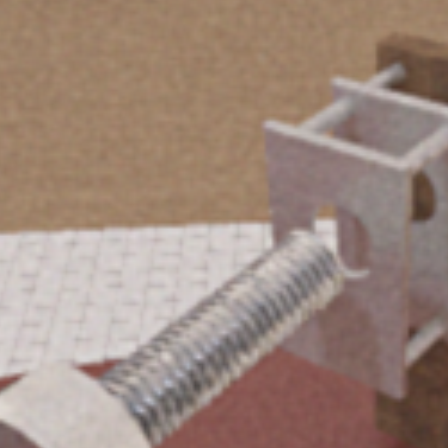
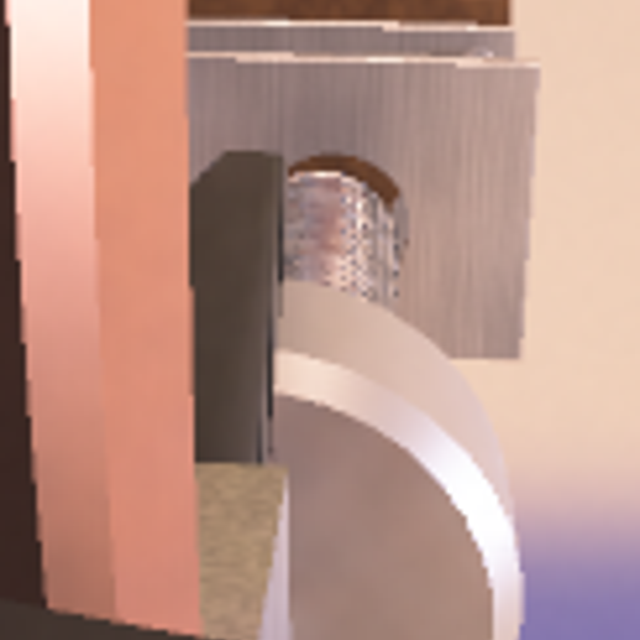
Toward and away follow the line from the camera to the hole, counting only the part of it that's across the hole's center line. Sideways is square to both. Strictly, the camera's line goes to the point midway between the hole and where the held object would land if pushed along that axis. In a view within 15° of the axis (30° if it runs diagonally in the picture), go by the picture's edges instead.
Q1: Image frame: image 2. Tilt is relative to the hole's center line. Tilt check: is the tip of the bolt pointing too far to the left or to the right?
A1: right
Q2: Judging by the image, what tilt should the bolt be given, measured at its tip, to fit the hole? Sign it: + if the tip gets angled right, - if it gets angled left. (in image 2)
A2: -2°
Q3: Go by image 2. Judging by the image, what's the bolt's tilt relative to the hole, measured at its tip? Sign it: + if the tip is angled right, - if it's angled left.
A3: 2°
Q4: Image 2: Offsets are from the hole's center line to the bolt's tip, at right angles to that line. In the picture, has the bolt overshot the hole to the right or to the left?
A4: It has overshot to the left.
